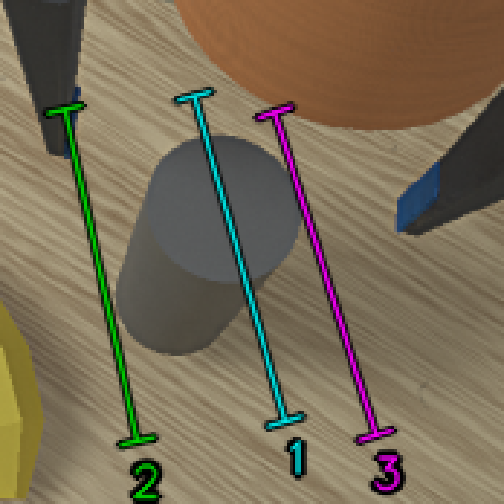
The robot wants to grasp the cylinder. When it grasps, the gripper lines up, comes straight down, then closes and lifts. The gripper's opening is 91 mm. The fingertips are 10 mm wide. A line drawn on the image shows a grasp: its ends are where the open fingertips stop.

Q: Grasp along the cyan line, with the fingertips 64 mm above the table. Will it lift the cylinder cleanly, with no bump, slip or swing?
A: Yes
